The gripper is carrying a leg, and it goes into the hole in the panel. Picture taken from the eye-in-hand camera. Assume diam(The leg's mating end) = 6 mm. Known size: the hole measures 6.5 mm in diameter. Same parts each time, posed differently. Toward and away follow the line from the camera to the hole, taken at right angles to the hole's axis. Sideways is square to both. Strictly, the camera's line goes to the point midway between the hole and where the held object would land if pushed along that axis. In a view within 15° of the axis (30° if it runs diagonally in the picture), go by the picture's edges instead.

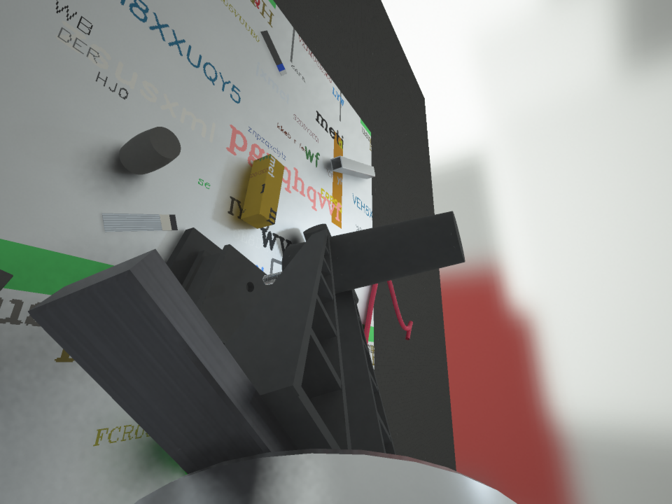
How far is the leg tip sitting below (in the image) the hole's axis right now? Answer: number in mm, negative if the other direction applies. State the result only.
-3
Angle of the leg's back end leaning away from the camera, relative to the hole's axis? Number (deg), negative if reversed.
6
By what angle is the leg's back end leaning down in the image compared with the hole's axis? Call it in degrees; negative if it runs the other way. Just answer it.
-4
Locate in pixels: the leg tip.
(265, 280)
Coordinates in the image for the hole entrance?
(250, 287)
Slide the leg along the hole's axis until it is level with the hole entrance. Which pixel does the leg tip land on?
(248, 282)
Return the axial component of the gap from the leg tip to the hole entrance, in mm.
15 mm

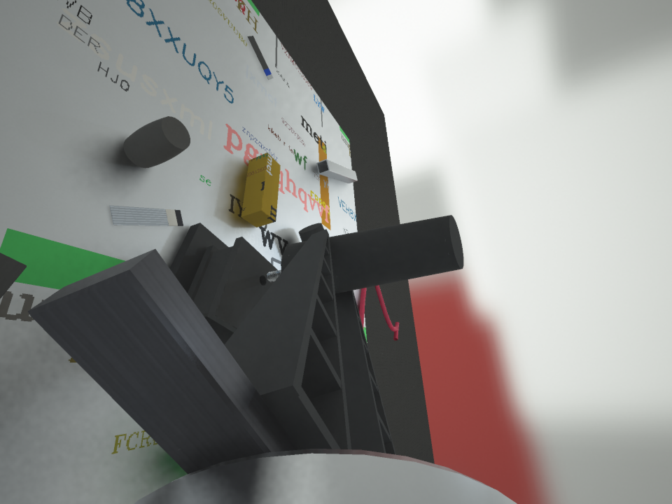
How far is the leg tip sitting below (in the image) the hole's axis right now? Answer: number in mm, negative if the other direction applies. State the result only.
-1
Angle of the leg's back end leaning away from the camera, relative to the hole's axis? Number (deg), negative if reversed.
-6
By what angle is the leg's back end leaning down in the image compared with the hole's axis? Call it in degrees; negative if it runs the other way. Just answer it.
2
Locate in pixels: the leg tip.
(269, 276)
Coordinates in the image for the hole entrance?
(263, 280)
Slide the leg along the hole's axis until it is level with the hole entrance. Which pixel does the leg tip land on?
(264, 278)
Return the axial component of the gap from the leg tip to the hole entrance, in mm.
4 mm

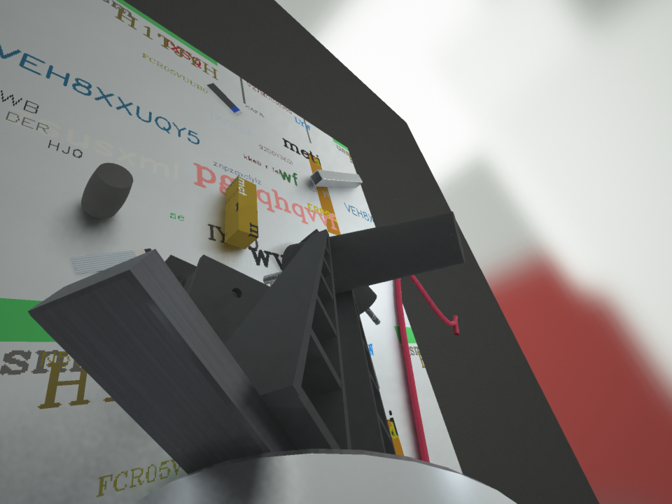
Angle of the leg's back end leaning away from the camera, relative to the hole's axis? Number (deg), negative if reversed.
5
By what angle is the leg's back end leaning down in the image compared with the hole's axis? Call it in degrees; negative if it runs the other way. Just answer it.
20
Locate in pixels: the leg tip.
(265, 279)
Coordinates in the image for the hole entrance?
(237, 292)
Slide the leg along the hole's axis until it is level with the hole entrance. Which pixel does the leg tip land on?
(253, 289)
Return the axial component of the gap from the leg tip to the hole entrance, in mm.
13 mm

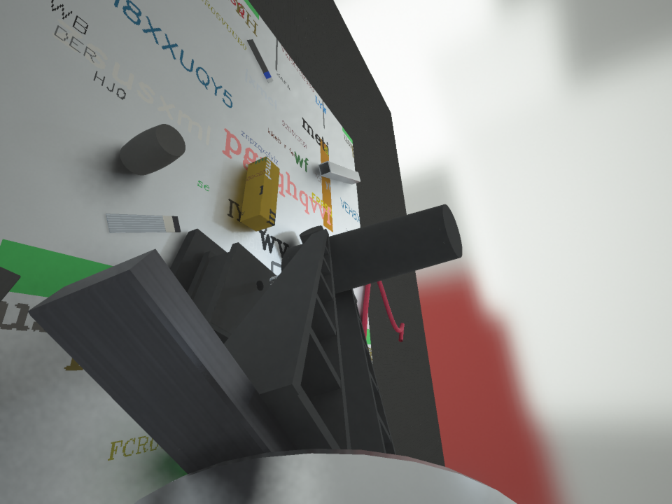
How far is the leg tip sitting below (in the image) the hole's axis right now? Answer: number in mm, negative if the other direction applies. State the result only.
-1
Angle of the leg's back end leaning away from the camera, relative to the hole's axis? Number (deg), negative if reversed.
-7
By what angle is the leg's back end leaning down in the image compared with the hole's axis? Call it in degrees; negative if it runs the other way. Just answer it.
-2
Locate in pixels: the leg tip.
(272, 281)
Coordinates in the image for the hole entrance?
(259, 285)
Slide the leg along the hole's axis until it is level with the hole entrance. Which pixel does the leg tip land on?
(264, 283)
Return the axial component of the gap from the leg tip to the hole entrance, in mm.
7 mm

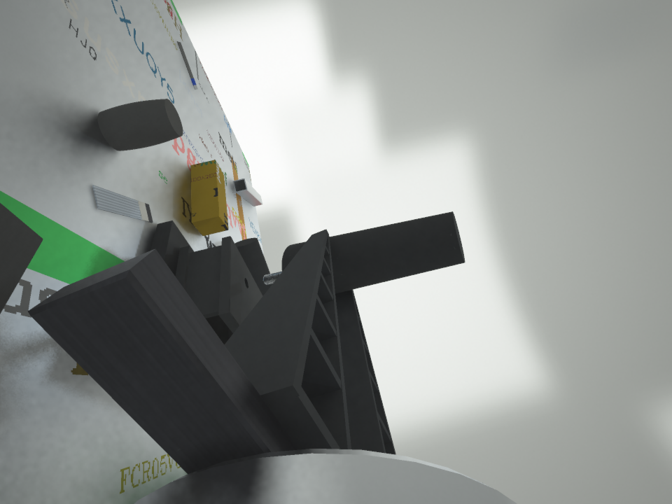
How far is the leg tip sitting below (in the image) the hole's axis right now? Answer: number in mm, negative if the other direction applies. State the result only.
1
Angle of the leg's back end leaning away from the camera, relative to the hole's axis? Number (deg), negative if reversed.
-27
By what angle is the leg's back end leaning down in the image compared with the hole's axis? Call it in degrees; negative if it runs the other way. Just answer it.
1
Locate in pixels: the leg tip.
(265, 279)
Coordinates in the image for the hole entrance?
(246, 283)
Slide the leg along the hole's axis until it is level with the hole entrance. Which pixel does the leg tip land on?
(247, 284)
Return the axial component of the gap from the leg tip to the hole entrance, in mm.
11 mm

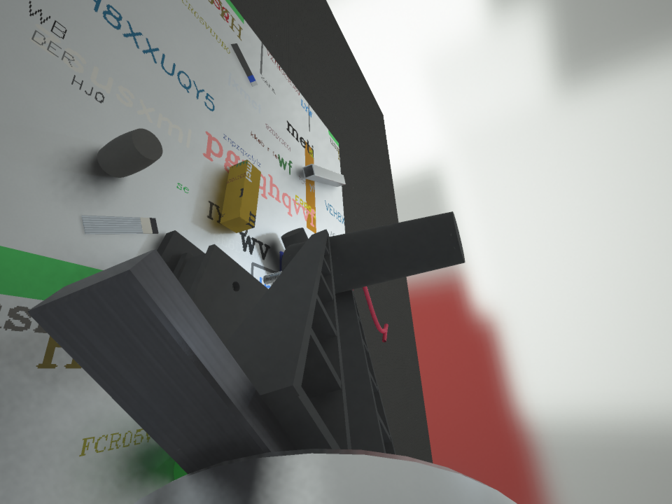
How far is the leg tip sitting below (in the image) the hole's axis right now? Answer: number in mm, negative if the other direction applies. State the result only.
0
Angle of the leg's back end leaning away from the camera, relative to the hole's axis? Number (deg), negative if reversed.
0
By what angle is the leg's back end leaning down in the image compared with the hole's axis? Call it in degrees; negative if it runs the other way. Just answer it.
0
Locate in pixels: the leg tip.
(265, 279)
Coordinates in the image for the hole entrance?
(236, 286)
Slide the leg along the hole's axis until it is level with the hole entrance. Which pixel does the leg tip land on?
(236, 286)
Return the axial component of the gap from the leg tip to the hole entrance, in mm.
23 mm

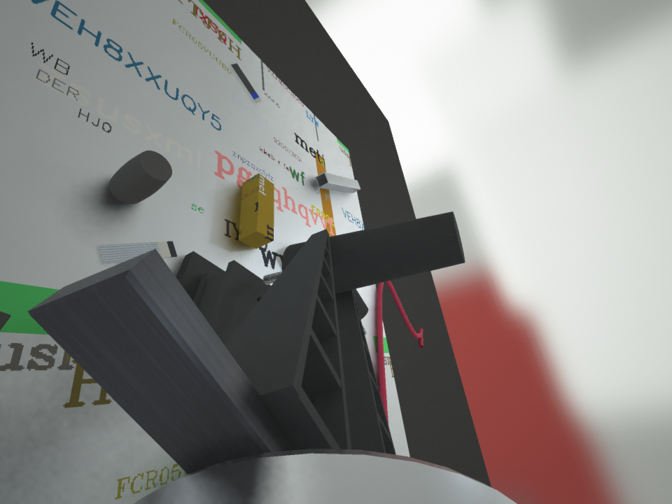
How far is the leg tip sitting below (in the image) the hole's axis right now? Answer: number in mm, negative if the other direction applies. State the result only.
-11
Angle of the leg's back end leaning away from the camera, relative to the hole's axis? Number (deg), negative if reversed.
3
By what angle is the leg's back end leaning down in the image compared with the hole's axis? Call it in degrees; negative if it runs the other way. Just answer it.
8
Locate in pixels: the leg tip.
(265, 279)
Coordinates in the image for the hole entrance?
(260, 302)
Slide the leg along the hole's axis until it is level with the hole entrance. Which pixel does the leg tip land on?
(257, 283)
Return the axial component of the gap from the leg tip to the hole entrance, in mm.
7 mm

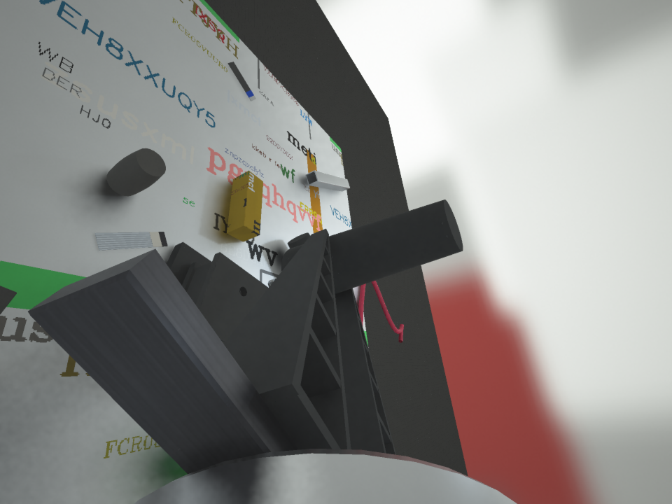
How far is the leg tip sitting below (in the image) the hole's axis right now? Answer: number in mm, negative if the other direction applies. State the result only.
1
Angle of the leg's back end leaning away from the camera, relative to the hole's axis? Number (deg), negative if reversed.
-2
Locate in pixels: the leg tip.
(271, 284)
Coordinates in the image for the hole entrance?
(243, 291)
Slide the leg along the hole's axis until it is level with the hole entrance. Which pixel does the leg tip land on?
(240, 294)
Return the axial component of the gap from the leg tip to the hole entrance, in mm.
25 mm
